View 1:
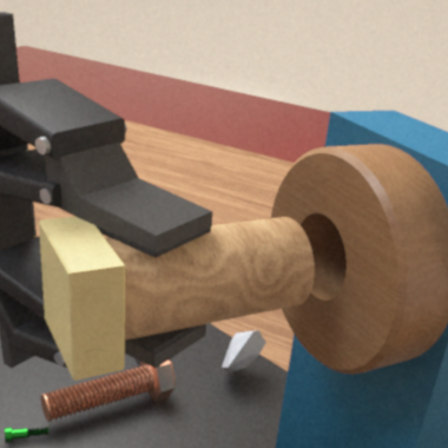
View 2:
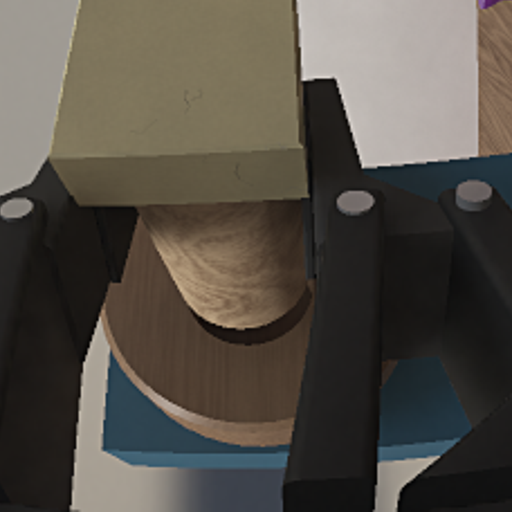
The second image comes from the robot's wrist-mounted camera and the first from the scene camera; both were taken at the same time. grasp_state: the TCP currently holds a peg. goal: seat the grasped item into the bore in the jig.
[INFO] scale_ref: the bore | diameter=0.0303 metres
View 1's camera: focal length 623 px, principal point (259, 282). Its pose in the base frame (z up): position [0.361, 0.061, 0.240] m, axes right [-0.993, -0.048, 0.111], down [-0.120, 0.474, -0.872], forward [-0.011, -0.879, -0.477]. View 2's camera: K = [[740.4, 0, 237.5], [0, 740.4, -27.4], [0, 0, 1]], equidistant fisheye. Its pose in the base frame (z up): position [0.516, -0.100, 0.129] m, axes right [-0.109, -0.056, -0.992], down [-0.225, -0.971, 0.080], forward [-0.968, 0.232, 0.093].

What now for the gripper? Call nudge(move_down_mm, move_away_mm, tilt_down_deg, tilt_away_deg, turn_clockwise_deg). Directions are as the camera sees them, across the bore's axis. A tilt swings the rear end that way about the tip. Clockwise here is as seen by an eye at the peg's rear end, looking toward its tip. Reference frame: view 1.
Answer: nudge(0.0, 0.0, 0, 0, 0)
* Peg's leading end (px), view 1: (288, 261)
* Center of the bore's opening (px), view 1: (319, 256)
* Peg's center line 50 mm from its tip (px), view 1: (146, 284)
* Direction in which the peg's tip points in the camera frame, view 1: [0.87, -0.15, 0.48]
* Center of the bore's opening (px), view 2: (249, 285)
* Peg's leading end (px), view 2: (243, 265)
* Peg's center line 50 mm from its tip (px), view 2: (207, 150)
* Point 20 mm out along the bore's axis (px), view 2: (239, 252)
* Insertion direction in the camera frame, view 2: [0.12, 0.71, 0.70]
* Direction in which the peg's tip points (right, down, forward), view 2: [0.12, 0.71, 0.70]
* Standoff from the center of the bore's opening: 12.6 mm
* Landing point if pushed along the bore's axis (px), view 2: (249, 285)
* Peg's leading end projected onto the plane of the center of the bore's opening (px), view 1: (319, 256)
